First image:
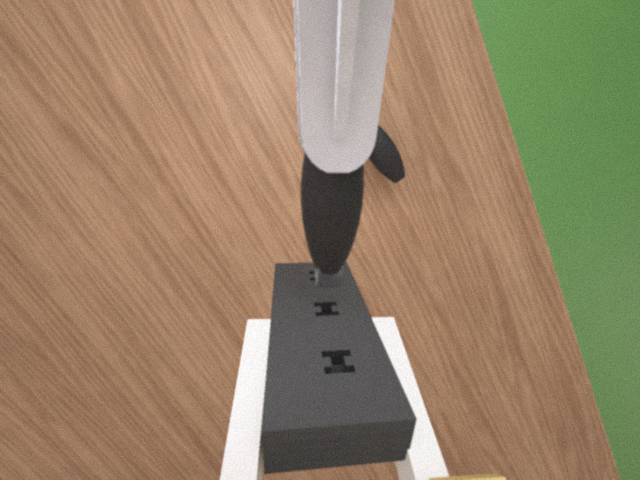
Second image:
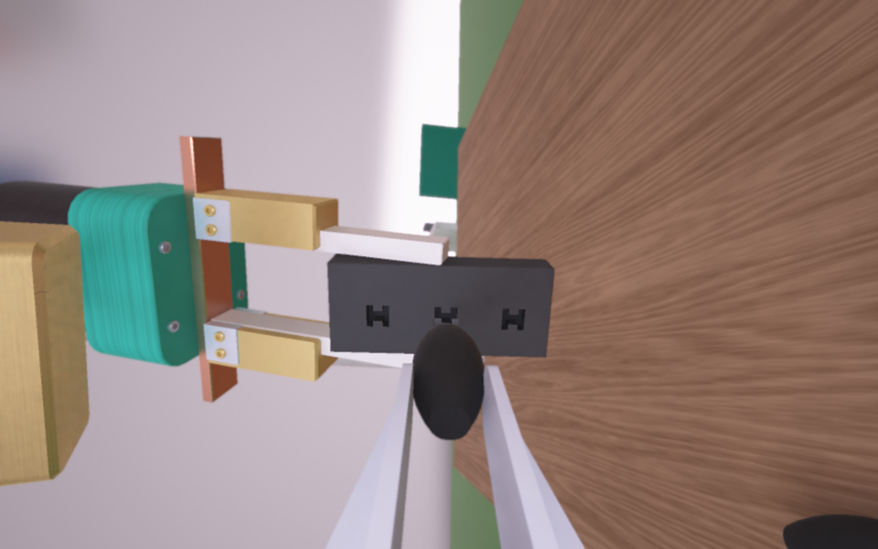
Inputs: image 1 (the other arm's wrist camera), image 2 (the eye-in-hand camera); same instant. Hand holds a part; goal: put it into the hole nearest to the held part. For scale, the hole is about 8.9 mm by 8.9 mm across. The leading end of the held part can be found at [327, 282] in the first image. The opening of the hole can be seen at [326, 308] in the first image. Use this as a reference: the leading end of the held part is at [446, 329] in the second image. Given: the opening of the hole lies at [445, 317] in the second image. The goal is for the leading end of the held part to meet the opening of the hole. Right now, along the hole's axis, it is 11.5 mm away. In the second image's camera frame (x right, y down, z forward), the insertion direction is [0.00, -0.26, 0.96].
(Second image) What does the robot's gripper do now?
It's lined up and straight, so guide it straight in.

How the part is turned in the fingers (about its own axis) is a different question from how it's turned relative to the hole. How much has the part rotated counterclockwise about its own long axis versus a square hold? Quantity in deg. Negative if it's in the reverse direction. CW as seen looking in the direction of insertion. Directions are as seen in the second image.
0
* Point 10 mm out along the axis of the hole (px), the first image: [327, 285]
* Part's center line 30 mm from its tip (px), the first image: [331, 200]
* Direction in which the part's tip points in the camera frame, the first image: [-0.03, 0.92, 0.38]
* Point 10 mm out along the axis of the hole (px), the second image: [446, 327]
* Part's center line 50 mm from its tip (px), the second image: [449, 403]
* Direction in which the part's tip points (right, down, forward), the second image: [0.01, -0.26, 0.96]
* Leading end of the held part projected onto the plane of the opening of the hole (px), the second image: [445, 317]
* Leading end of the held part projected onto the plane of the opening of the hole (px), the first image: [326, 308]

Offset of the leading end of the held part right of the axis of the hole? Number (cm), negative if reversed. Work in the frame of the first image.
0.00
